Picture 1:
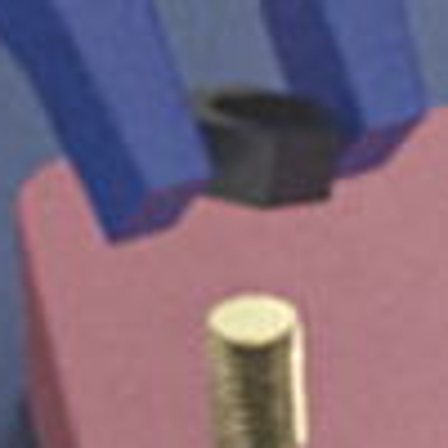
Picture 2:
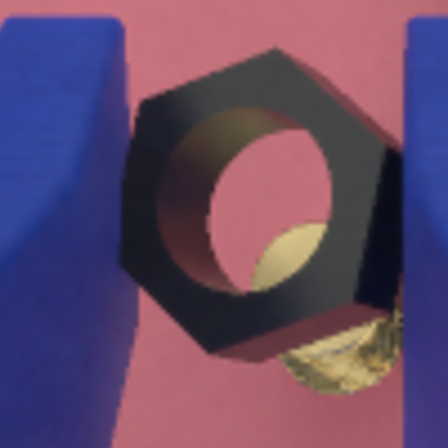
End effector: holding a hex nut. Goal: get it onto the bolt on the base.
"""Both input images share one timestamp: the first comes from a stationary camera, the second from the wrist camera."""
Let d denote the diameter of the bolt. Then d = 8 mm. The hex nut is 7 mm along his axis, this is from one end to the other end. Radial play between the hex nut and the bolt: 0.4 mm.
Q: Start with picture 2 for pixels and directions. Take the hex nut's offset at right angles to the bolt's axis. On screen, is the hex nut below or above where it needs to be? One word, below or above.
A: above

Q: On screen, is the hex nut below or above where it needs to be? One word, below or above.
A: above

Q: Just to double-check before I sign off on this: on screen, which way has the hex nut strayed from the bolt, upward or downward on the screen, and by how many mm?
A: Upward, 0.8 mm

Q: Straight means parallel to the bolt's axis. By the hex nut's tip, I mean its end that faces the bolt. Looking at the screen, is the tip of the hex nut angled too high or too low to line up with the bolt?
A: Too high

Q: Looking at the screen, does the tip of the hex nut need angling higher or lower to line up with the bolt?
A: Lower

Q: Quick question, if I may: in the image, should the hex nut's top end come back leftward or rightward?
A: It should come back 13° rightward.

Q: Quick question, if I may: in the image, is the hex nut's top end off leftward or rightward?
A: It is off 13° leftward.
